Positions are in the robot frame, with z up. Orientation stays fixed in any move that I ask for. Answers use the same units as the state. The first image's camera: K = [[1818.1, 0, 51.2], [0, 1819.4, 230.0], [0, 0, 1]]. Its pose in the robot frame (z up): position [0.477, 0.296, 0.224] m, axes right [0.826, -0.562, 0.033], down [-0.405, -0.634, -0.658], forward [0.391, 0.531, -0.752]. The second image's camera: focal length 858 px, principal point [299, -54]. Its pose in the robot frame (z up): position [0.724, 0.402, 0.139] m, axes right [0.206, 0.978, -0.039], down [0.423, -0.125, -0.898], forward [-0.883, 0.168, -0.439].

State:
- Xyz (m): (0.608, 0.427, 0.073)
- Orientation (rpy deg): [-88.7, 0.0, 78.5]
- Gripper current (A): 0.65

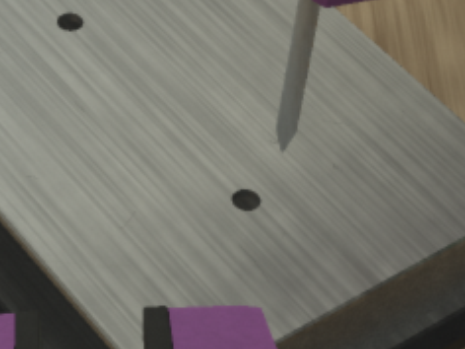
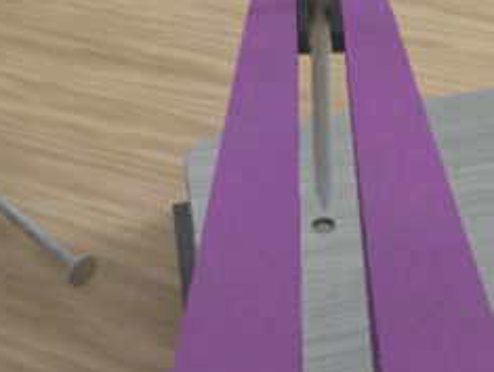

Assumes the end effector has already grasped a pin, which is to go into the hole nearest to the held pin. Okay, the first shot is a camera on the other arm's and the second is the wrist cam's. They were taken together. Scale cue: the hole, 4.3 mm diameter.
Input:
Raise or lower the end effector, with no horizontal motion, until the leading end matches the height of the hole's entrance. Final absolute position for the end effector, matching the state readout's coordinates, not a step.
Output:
(0.608, 0.427, 0.065)
